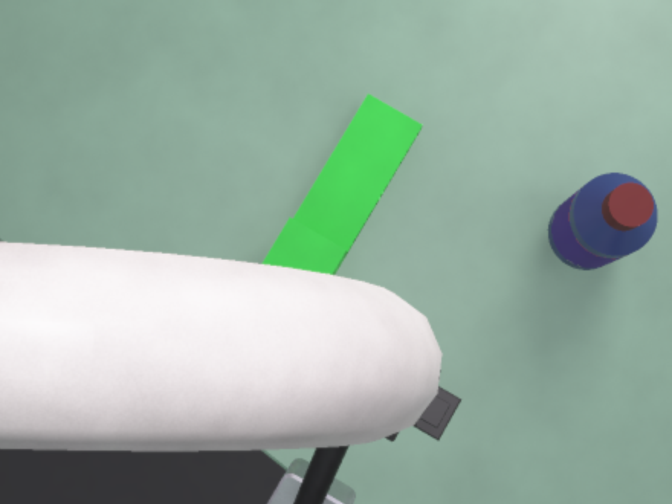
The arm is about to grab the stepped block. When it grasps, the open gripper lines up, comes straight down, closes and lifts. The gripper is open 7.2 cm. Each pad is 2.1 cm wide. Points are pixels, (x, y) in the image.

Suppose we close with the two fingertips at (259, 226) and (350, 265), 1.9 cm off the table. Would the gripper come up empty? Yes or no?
No
